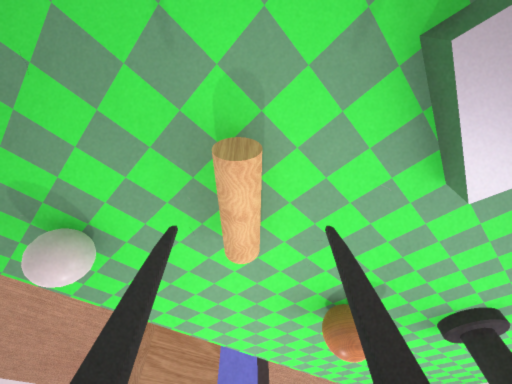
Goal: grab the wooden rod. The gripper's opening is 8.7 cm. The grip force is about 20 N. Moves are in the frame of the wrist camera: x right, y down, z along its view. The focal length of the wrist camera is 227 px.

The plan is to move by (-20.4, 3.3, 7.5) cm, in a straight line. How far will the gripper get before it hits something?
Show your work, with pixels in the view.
Path of the gripper's tip: (251, 227) to (32, 250)
Height above the table: 6.3 cm to 2.2 cm
After 21.2 cm, a finger hits the ball at (84, 254).
Answer: About 21.2 cm
